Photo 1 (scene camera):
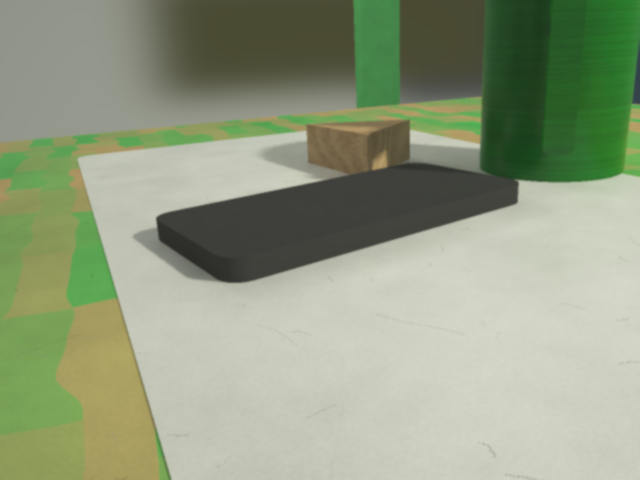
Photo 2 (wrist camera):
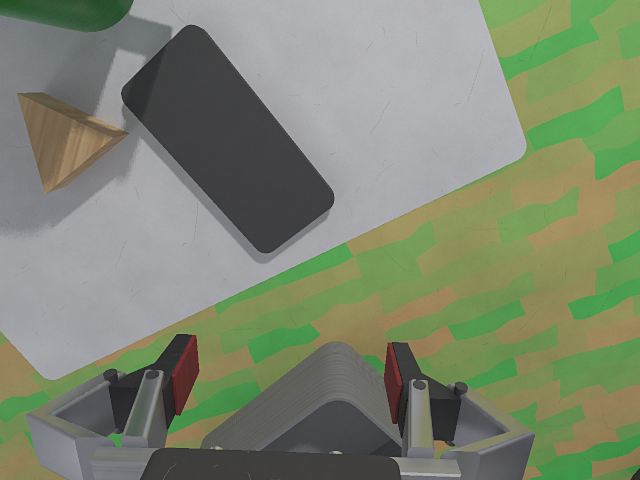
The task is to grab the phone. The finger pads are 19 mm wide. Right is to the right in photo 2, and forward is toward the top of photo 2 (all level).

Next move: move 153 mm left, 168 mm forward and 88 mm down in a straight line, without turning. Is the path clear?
No.
